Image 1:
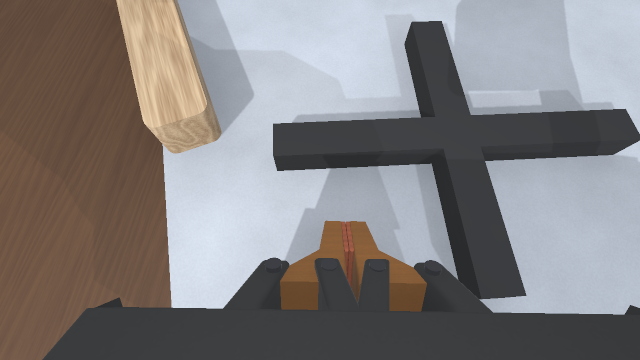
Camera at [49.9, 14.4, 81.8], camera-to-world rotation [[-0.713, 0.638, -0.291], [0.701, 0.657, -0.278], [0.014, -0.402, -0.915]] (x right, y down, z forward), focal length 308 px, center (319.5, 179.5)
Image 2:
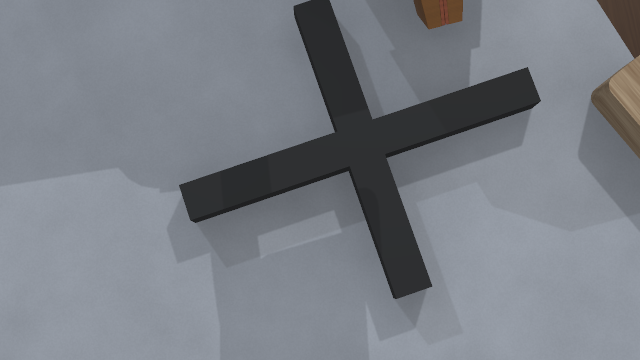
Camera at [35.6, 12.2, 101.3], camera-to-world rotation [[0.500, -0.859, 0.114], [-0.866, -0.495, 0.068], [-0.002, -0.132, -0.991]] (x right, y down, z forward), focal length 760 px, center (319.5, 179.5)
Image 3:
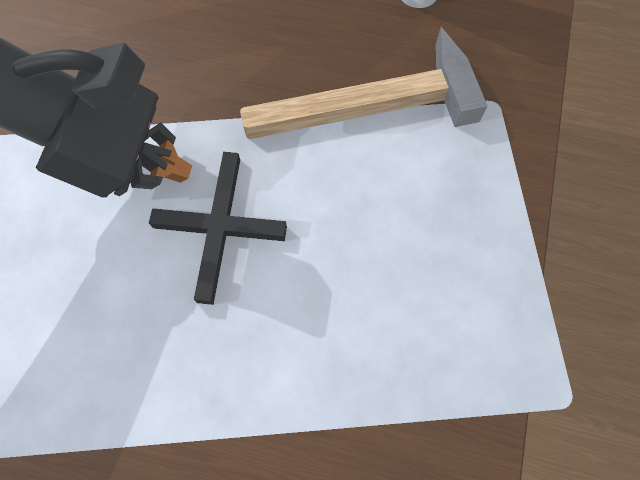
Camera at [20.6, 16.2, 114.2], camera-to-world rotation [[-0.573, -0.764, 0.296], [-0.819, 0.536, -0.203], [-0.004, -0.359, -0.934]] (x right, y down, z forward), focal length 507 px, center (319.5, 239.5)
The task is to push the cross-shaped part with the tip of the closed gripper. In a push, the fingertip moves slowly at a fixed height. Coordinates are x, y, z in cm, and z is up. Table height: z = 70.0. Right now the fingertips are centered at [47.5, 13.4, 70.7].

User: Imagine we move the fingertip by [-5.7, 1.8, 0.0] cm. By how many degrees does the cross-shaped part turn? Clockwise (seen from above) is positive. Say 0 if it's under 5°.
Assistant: -22

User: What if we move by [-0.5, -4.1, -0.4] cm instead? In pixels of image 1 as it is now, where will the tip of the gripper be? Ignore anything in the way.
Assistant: [281, 164]
